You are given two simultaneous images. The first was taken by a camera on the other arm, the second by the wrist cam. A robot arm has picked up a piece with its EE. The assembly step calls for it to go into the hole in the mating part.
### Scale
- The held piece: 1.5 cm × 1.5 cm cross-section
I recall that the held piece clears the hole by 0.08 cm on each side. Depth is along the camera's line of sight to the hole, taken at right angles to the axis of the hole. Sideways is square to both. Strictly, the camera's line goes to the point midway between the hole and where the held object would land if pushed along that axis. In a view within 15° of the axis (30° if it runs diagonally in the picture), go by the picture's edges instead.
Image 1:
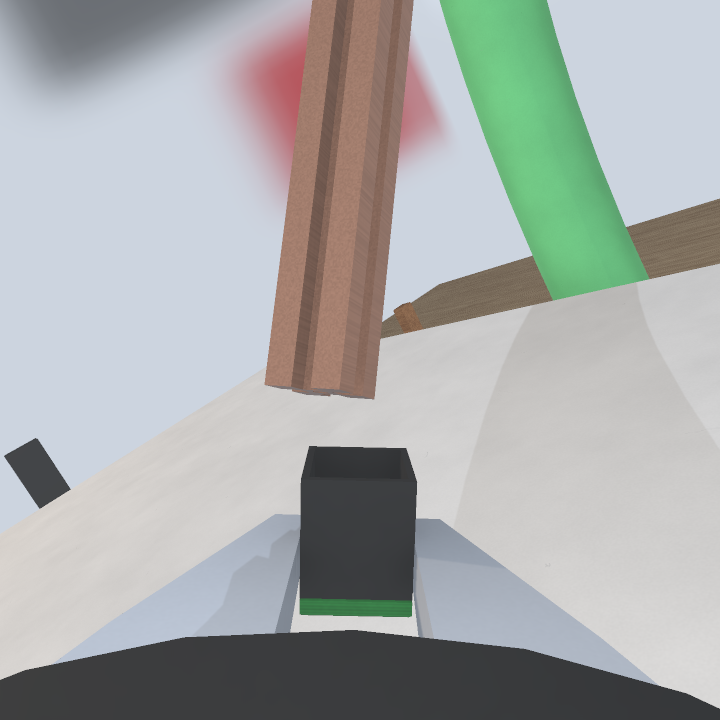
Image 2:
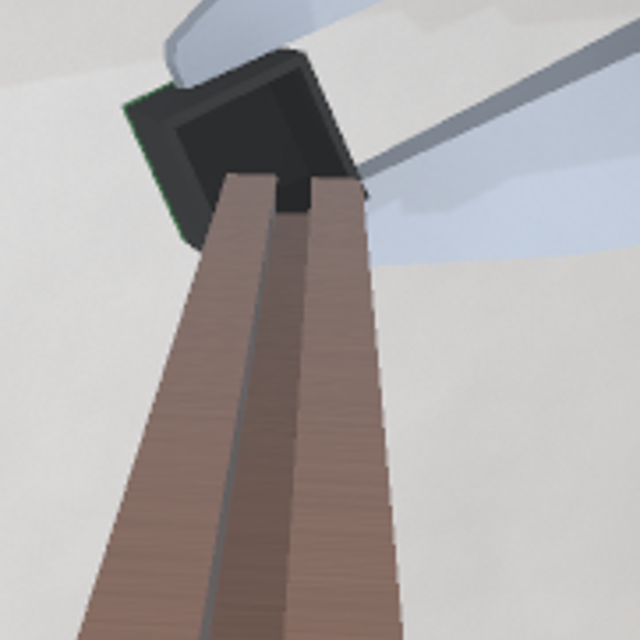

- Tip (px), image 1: (321, 392)
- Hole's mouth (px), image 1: (358, 462)
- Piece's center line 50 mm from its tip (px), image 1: (349, 138)
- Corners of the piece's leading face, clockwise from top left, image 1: (264, 384), (339, 389), (374, 399), (306, 394)
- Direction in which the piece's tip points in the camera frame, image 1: [-0.10, 0.99, -0.14]
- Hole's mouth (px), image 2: (266, 160)
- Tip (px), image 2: (291, 243)
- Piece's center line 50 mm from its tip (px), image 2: (280, 352)
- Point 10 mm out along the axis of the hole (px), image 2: (288, 170)
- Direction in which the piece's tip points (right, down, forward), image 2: [0.05, -0.09, 0.99]
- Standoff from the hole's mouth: 12.1 mm
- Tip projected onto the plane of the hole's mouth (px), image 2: (264, 228)
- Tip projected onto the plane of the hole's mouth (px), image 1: (320, 455)

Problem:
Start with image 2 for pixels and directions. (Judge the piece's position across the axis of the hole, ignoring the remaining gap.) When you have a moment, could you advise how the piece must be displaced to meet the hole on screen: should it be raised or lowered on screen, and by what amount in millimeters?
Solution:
Raised, 7.2 mm

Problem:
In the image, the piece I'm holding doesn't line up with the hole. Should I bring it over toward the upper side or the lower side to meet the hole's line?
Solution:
upper

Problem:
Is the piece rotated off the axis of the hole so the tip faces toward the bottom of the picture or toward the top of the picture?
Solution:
Up

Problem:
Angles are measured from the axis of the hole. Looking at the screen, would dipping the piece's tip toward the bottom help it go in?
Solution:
Yes

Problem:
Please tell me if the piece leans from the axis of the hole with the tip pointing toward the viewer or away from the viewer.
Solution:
Away

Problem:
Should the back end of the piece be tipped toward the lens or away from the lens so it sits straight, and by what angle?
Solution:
Away from the lens, 14°

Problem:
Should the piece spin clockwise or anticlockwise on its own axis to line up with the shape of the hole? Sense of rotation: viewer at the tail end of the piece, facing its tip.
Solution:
Anticlockwise
